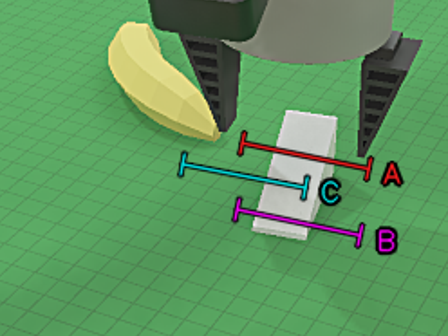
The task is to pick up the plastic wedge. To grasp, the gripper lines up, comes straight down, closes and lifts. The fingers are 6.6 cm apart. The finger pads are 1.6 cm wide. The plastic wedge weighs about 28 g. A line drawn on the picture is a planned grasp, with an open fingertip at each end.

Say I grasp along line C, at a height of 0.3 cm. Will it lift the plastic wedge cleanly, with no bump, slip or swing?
No
